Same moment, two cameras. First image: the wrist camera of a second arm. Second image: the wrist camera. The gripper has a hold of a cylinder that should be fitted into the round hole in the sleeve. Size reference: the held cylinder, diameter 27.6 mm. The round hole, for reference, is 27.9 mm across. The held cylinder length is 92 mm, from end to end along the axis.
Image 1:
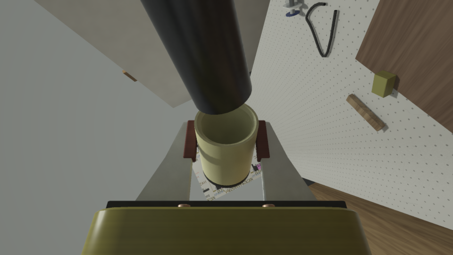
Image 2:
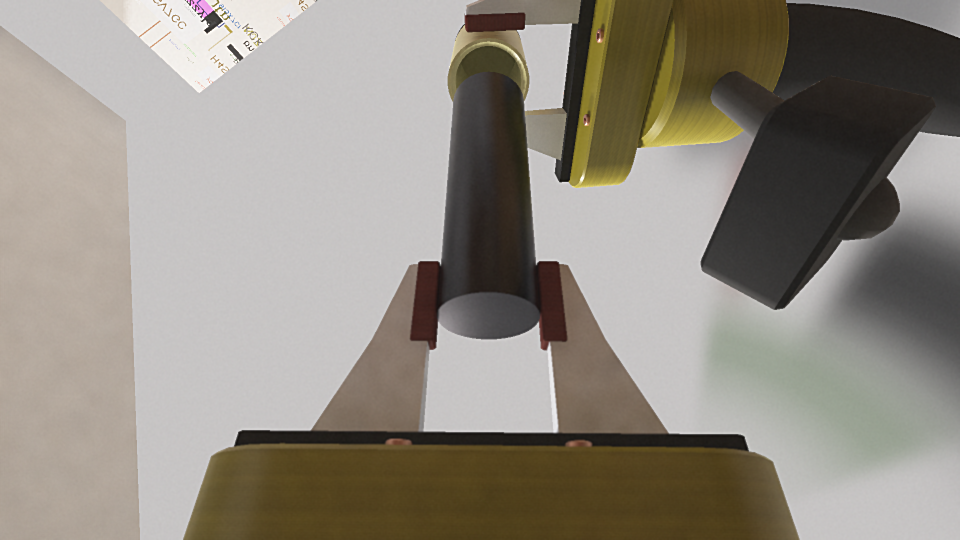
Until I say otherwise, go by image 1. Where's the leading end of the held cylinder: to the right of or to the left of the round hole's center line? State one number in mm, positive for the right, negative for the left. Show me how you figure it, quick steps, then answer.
Tip at [222, 92], round hole at [226, 120]
Gap along the axis ≈ 19.2 mm
Pushed straight in, it lands at [223, 120]
Its miss has a component of 3.5 px to the left
Scale that way ≈ 1.87 px/mm
Offset = 3.5 / 1.87 = 1.9 mm
Answer: -1.9
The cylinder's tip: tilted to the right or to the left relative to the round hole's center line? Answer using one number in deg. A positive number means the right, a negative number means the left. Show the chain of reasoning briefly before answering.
Tip at [222, 92]
30 mm back along its center line: [199, 27]
If it were straight, that would be at [221, 25]
The difference has a component of 22.2 px to the left
At about 2.88 px/mm, that's 22.2 / 2.88 = 7.7 mm
Its tail end leans asin(7.7 / 30) = 15° that way, so its tip points to the right
Answer: 15
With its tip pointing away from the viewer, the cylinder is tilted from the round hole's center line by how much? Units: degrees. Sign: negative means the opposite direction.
-1
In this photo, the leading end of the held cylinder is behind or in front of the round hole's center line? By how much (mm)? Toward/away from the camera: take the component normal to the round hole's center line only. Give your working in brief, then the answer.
Image 1: tip at [222, 92], round hole at [226, 120]
Image 2: tip at [488, 105], round hole at [488, 83]
Let g be the gap along the axis, d the offset away from image 1's camera, and s the offset to the right in image 1
s ≈ -1.9 mm
In image 1 it looks 12.9 mm out along the axis: 0.67 g + 0.74 d + 0.01 s = 12.9
In image 2 it looks -0.1 mm across the axis (right is positive): -1.0 d = -0.1
Solving: g = 19.2 mm, d = 0.1 mm
Answer: behind, 0.1 mm
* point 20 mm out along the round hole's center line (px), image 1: [226, 91]
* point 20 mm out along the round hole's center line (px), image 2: [488, 101]
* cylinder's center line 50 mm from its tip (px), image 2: [488, 200]
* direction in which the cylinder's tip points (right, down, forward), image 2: [0.01, -0.83, 0.55]
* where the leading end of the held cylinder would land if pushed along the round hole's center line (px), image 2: [488, 88]
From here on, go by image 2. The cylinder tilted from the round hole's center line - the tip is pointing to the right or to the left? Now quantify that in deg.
right, 1 degree
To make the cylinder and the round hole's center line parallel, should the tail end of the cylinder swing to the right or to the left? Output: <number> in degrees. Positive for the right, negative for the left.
1
